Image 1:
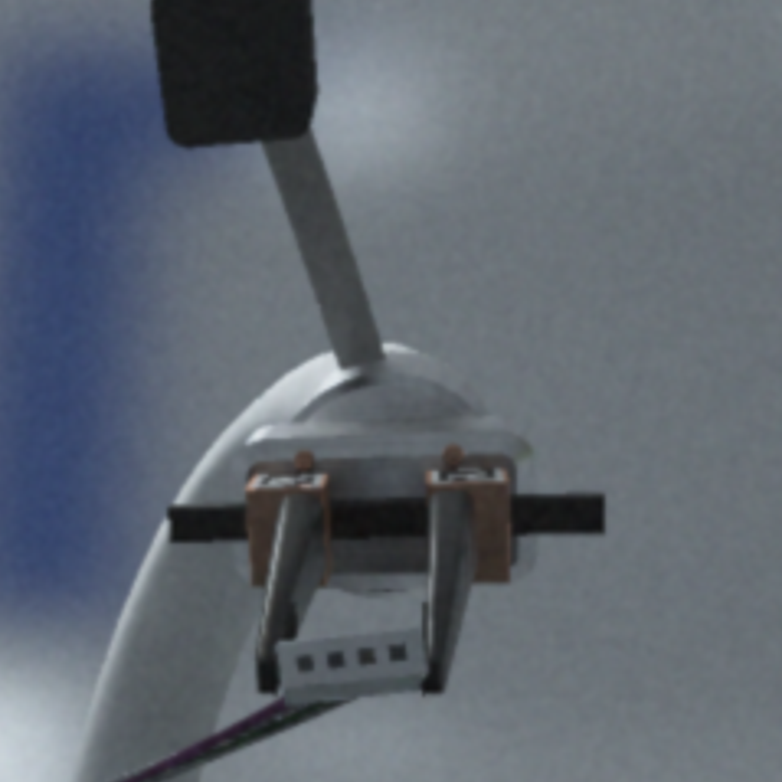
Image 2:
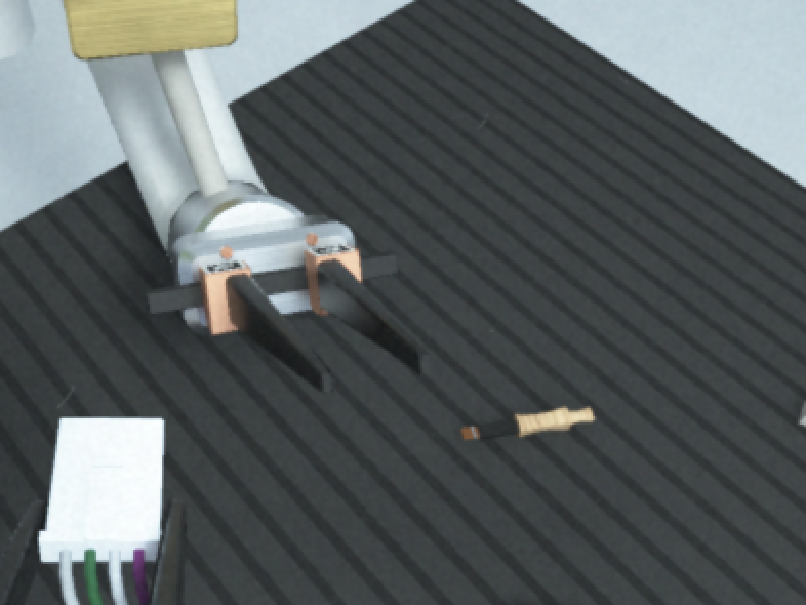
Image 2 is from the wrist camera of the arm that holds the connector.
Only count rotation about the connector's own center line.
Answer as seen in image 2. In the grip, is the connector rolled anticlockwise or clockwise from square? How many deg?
7° clockwise

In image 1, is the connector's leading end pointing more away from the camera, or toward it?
toward
